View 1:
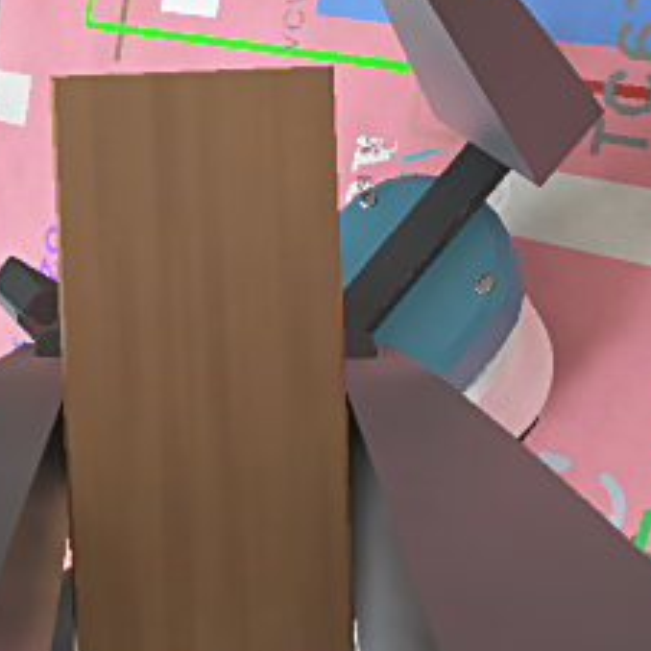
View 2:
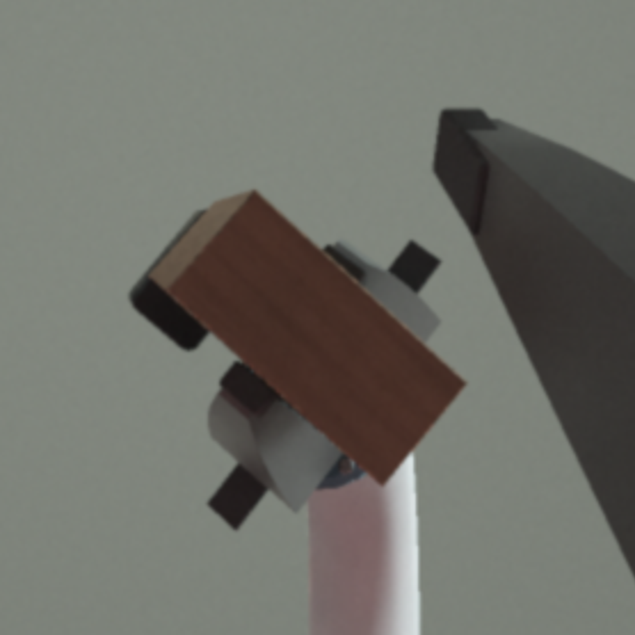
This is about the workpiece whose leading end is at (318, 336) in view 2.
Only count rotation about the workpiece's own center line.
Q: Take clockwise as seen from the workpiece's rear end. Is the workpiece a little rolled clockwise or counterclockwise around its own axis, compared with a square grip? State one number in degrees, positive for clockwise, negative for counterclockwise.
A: -3

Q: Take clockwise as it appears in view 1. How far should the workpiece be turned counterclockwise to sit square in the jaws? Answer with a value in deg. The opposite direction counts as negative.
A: -3

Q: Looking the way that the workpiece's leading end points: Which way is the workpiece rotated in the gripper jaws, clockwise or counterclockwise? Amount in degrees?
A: 3° counterclockwise
